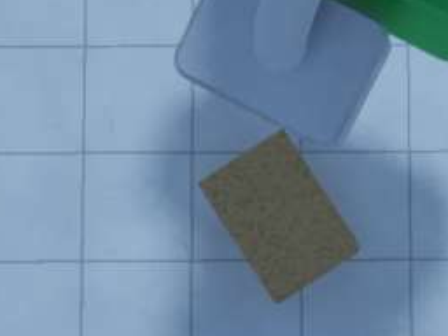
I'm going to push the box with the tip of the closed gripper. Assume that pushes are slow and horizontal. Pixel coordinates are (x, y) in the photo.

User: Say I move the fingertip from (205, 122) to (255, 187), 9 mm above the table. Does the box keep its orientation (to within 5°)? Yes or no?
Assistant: Yes
